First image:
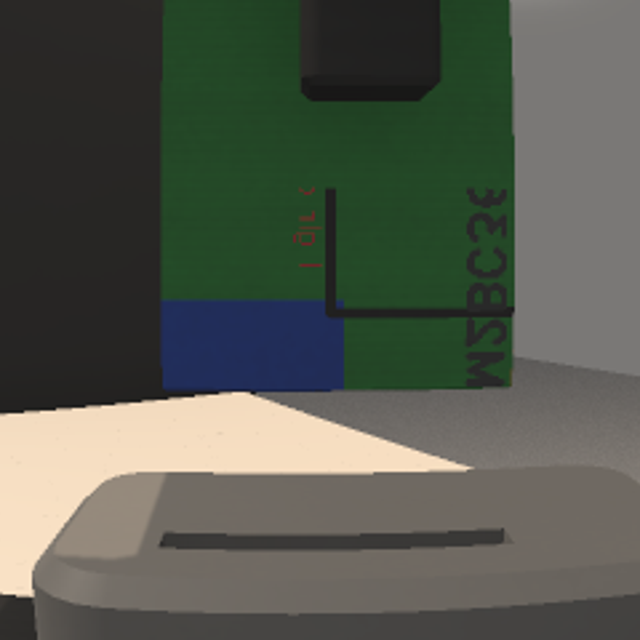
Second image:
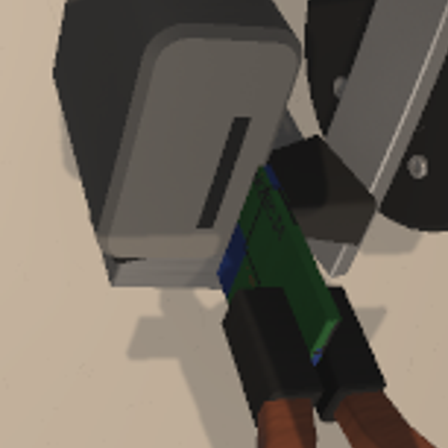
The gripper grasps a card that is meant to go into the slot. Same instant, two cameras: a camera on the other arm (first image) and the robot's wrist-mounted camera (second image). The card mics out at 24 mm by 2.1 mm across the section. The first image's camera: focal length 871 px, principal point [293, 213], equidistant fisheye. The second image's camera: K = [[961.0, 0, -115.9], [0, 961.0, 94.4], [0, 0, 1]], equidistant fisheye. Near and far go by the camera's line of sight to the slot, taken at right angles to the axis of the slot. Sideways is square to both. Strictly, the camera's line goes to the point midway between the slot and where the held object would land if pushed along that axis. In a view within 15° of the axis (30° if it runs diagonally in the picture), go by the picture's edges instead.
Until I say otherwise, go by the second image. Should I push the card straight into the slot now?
Yes. It's lined up and straight, so slide it straight in.

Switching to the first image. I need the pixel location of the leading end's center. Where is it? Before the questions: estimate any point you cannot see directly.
[338, 388]

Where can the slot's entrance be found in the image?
[336, 542]

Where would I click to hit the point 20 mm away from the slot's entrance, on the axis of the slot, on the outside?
[338, 263]

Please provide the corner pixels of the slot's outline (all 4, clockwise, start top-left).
[164, 532], [504, 528], [514, 543], [157, 548]

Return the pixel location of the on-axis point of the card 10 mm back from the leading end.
[338, 243]

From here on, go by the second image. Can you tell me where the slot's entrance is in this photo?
[223, 175]

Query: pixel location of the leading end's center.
[242, 221]

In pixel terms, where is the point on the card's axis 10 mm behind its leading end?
[260, 265]

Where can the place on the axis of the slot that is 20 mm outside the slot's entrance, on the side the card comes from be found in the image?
[257, 259]

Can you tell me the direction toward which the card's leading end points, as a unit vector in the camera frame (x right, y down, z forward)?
[-0.02, -0.59, 0.81]

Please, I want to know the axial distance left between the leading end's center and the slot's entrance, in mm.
11.3 mm

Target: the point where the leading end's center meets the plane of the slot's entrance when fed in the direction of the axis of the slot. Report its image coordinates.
[223, 175]

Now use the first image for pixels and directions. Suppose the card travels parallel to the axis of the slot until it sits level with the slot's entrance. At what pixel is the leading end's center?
[336, 542]

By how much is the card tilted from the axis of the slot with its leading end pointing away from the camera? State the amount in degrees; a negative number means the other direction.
0.0
